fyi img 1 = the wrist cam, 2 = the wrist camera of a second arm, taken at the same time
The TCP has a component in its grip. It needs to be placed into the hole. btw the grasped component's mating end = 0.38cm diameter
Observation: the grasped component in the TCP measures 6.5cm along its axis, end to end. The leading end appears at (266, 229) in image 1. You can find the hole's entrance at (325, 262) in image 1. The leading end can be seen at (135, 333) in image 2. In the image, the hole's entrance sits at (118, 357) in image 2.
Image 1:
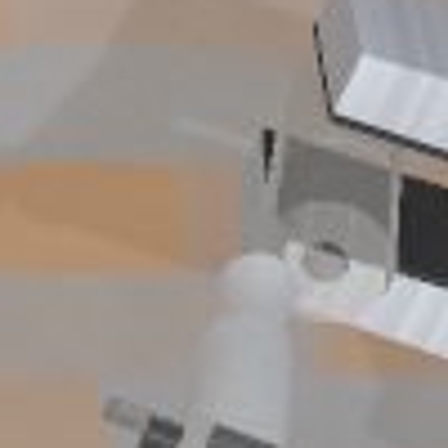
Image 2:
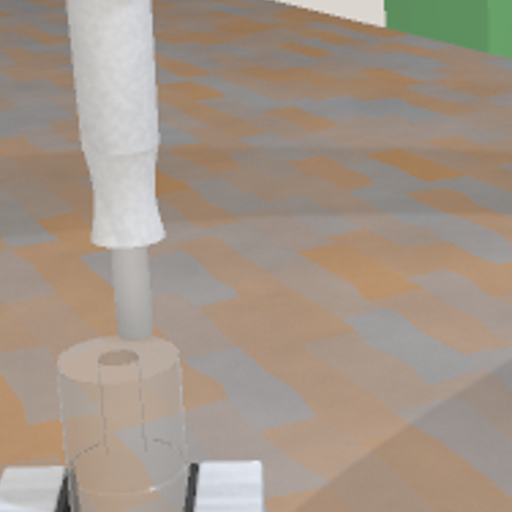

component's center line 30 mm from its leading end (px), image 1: (234, 420)
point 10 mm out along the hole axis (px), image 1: (319, 321)
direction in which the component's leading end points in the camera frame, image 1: [-0.02, -0.44, 0.90]
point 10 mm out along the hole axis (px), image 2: (110, 266)
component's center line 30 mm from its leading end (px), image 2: (113, 57)
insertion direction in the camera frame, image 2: [0.04, 0.95, 0.30]
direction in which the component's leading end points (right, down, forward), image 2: [0.04, 0.95, 0.30]
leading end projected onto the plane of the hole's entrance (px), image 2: (135, 334)
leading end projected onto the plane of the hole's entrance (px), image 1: (266, 228)

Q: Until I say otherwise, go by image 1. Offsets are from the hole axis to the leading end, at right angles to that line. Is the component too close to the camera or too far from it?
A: Too close

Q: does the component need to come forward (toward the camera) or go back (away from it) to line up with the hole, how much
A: back, 2.8 mm
